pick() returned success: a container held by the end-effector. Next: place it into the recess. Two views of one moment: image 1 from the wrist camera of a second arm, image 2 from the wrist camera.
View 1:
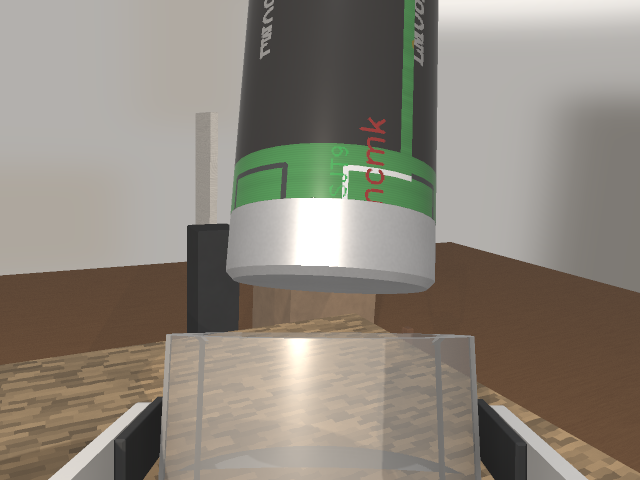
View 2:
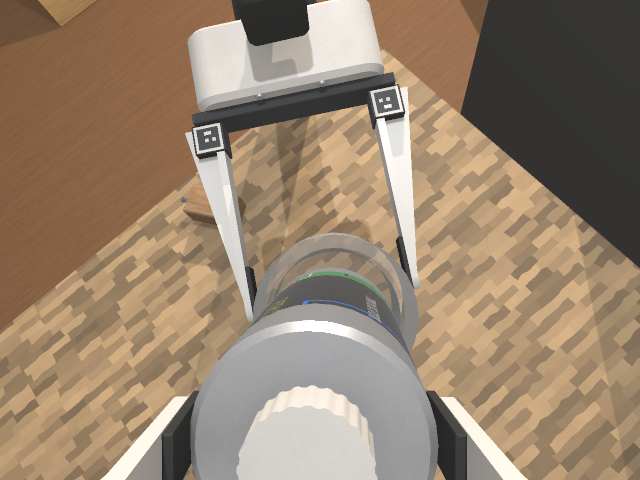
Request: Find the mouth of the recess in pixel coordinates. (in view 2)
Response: (335, 317)
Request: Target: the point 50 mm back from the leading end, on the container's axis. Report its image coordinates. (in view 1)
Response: (337, 118)
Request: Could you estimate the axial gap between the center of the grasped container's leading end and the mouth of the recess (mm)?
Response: 13.4 mm
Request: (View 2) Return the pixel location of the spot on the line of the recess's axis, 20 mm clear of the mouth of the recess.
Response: (336, 325)
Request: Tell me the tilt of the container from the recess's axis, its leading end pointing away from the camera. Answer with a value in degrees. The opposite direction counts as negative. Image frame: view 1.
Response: 0
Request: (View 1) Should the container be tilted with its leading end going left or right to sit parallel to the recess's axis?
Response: right
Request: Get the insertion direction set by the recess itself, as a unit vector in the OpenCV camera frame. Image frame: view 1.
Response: [-0.01, 0.98, -0.17]
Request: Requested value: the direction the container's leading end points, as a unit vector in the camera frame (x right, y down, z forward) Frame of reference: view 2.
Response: [0.08, -0.04, 1.00]
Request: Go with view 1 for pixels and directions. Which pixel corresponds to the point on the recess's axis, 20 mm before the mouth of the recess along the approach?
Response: (319, 261)
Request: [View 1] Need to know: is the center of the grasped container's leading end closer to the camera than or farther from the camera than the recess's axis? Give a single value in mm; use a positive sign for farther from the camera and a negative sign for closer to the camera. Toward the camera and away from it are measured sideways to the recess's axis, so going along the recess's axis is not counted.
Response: +2.8
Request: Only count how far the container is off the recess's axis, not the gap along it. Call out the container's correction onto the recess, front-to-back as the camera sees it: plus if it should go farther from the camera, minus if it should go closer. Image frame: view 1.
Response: -2.8 mm
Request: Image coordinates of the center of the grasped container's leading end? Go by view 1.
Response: (329, 285)
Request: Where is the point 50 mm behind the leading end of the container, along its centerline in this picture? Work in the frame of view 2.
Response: (325, 360)
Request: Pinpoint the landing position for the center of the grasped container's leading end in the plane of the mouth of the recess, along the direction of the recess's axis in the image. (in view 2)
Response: (331, 323)
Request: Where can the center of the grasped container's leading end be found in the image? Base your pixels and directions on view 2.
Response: (331, 329)
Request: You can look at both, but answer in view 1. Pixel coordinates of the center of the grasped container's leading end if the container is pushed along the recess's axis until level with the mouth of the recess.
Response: (329, 334)
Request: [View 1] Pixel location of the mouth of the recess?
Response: (319, 334)
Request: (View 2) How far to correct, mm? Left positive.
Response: -2.1 mm
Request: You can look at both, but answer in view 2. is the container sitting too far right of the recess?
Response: no
